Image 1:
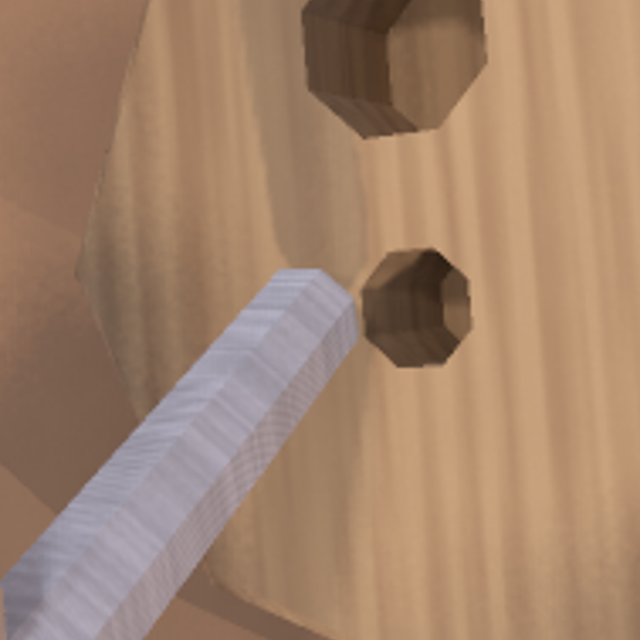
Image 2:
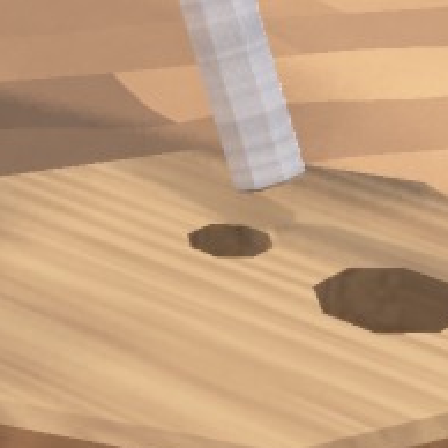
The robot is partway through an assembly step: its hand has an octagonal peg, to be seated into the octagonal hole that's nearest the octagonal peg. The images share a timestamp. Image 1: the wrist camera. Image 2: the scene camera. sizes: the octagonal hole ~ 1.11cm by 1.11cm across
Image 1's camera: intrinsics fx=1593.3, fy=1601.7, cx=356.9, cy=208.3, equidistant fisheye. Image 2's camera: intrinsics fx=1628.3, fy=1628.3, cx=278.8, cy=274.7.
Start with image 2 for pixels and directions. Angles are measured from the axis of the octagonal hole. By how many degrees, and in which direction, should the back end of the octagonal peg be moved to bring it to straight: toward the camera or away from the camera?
10°, toward the camera

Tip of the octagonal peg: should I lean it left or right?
Left.

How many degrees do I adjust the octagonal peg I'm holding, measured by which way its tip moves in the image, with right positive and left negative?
-20°

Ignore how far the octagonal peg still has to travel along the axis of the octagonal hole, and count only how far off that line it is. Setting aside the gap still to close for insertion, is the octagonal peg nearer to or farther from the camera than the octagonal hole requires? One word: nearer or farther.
farther

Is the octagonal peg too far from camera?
Yes

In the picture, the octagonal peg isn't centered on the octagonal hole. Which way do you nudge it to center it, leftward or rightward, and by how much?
Leftward, 5.0 mm

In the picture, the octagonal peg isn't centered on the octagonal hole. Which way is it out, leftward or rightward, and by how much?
Rightward, 5.0 mm
